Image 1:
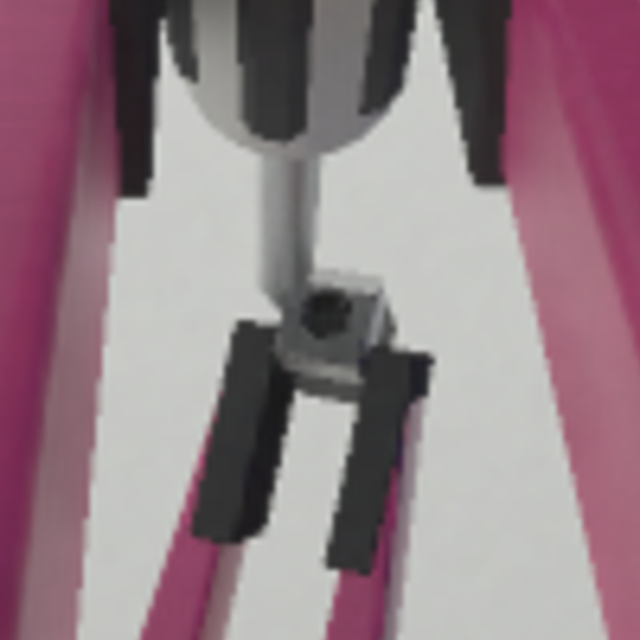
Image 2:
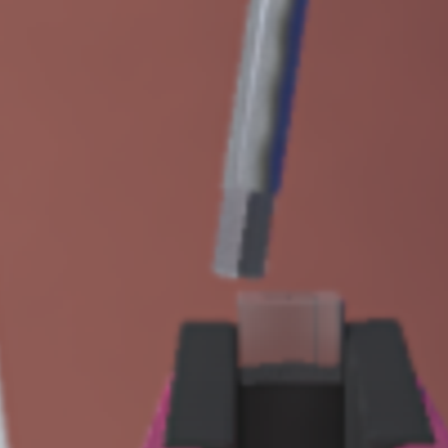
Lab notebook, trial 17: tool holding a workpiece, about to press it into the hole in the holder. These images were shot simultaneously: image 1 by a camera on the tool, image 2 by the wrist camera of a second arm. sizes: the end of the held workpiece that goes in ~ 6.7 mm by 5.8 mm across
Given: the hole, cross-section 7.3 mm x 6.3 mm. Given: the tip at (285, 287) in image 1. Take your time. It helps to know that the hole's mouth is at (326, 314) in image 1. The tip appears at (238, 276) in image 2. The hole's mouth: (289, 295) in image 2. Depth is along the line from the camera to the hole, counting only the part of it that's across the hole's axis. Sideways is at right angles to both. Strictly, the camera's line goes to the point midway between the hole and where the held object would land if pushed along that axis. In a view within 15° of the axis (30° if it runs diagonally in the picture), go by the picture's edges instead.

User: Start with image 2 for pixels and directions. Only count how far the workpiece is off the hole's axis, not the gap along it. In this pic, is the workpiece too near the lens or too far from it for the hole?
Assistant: Too far
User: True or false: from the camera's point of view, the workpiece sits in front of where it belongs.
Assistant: False
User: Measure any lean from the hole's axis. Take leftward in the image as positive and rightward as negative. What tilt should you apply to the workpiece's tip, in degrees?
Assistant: -9°
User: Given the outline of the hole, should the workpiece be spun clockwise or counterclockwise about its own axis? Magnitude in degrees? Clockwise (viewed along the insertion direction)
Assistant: Unclear from this view: probably between 10° clockwise and 21° counterclockwise. I'd look again from closer, or from another side.
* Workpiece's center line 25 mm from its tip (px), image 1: (287, 229)
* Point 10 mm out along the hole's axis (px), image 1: (316, 293)
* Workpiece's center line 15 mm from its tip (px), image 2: (257, 147)
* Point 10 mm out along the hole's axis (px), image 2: (288, 208)
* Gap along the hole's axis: 2.1 mm
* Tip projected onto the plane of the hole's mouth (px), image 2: (238, 294)
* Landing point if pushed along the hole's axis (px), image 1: (288, 291)
